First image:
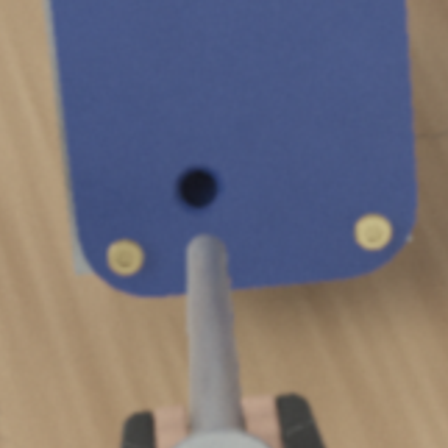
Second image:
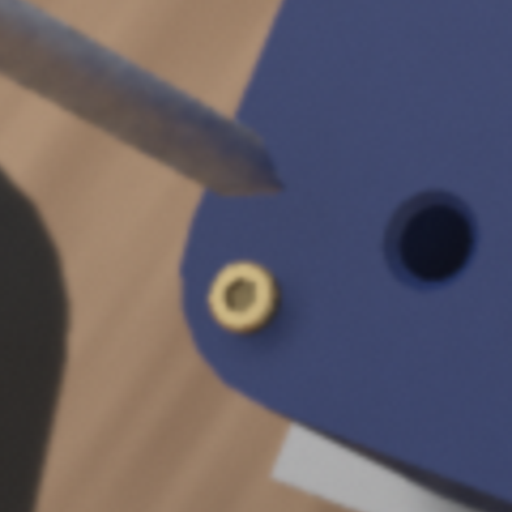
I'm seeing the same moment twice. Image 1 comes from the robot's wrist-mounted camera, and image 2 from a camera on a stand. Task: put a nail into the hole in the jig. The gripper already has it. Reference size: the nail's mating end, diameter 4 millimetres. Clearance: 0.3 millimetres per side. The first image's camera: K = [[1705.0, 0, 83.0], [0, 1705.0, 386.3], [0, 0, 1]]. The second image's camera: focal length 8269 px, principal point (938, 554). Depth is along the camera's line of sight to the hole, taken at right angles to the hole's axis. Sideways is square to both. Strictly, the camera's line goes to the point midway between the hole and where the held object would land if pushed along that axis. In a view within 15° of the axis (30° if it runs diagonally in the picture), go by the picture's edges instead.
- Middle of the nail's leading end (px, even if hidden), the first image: (205, 241)
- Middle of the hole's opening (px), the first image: (198, 190)
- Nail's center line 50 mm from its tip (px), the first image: (214, 378)
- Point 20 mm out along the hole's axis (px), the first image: (204, 225)
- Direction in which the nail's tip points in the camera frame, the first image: [0.05, -0.30, 0.95]
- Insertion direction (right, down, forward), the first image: [0.04, -0.30, 0.95]
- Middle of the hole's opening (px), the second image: (431, 240)
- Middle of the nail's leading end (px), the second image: (279, 187)
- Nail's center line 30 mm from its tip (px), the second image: (38, 51)
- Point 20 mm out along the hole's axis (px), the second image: (292, 160)
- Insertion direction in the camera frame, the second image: [0.33, 0.19, 0.93]
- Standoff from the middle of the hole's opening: 20.2 mm
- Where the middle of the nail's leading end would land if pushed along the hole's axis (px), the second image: (419, 267)
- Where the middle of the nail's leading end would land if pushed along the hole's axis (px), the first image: (200, 204)
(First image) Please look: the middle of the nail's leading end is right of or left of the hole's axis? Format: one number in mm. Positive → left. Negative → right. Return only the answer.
-0.2
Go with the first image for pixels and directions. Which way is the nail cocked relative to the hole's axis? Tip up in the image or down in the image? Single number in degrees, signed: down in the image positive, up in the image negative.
0
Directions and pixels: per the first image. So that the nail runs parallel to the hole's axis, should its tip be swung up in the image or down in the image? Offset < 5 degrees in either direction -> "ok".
ok
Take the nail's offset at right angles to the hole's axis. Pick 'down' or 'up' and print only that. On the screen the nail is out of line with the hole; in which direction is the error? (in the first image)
down
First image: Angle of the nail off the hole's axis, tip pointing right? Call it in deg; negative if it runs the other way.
1
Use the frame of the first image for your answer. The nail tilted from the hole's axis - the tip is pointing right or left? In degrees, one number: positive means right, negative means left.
1
